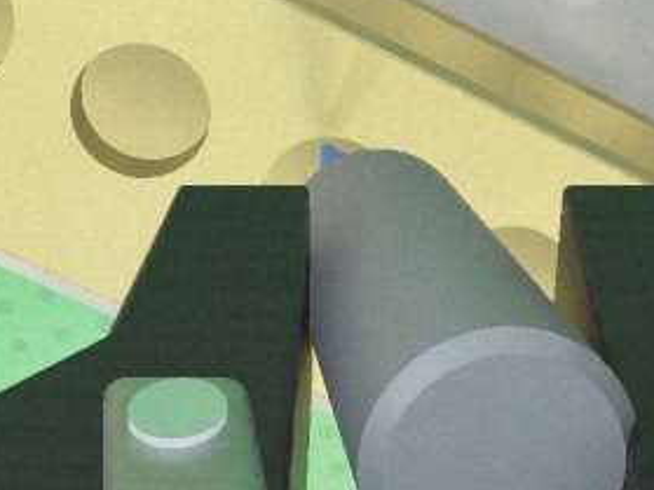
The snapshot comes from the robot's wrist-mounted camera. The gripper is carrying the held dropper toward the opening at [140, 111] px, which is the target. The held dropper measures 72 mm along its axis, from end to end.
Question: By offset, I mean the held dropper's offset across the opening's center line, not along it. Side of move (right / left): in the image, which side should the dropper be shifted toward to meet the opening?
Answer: Left
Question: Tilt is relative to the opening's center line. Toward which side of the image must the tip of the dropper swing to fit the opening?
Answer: Right
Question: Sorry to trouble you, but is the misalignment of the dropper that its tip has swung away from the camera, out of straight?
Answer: Yes
